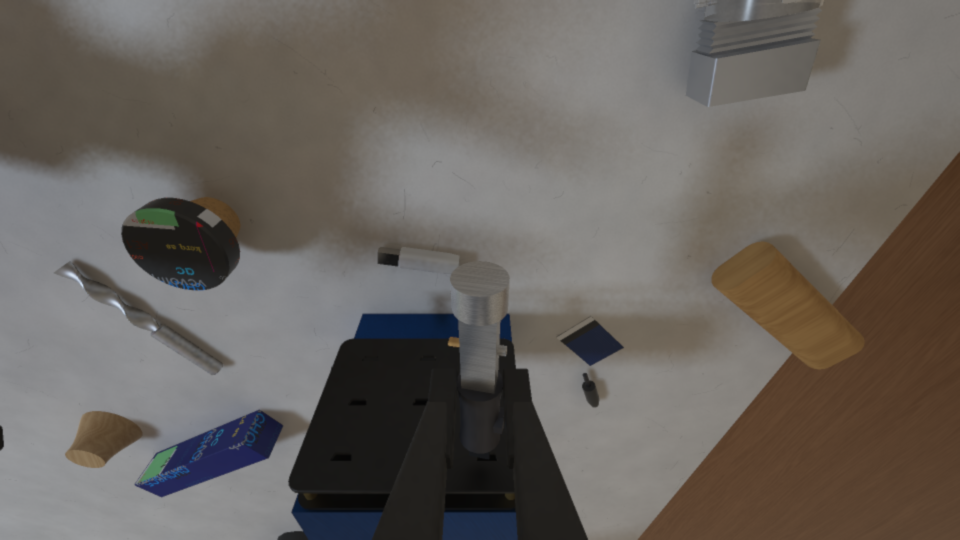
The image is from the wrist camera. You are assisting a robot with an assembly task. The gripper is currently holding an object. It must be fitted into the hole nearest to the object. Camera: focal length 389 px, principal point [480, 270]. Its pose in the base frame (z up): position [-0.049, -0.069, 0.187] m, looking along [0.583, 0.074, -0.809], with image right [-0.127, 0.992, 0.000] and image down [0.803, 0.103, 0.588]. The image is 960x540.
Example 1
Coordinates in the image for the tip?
[479, 453]

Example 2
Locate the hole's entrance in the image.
[486, 456]

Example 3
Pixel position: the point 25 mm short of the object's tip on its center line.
[479, 416]

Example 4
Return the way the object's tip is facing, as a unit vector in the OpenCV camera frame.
[0.00, 0.81, 0.59]

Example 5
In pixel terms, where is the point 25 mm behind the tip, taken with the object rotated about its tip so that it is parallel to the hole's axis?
[479, 416]

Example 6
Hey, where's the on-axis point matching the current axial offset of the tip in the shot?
[487, 449]

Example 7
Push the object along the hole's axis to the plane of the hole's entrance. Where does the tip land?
[479, 461]

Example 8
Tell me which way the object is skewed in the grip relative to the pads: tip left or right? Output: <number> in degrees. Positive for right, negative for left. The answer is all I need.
0

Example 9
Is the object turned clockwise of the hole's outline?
Yes.

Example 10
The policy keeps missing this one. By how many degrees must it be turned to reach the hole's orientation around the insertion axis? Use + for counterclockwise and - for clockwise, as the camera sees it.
11°

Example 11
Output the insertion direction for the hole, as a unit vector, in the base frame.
[0.99, 0.13, 0.00]

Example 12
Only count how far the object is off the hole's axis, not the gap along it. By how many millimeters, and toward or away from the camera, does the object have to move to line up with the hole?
2.0 mm away from the camera.

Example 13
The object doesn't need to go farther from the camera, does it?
Yes, it does.

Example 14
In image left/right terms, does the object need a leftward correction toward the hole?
No

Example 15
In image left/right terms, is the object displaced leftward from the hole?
Yes

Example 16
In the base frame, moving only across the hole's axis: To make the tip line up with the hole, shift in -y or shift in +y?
+y

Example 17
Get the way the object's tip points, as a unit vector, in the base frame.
[0.99, 0.13, 0.00]

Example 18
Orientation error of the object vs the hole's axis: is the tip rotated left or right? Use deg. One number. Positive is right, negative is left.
0
